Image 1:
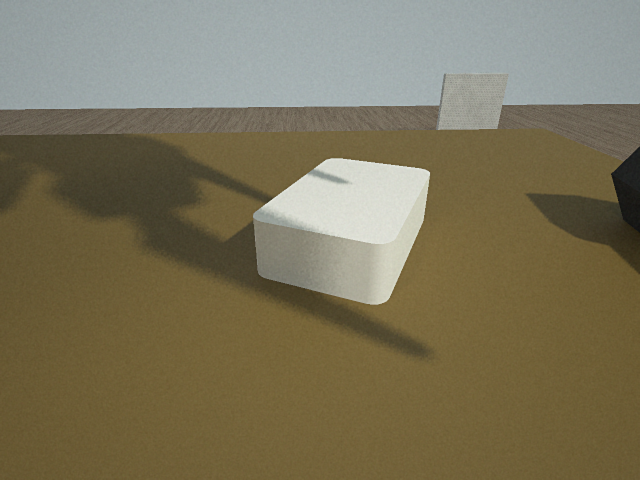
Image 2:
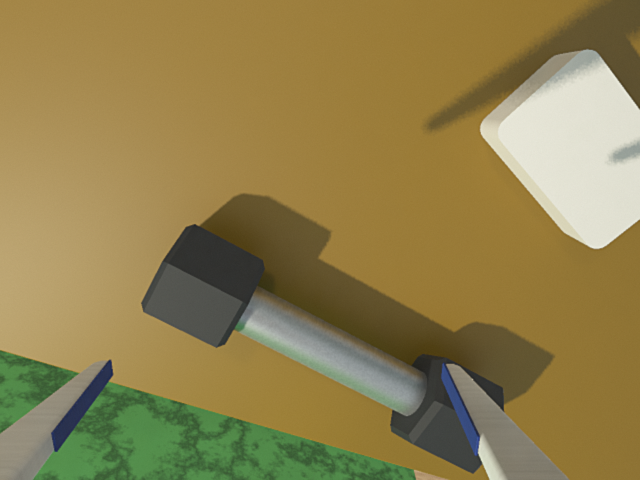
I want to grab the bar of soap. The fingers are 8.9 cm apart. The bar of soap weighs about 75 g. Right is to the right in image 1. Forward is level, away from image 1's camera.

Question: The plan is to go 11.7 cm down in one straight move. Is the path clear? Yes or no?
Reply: No
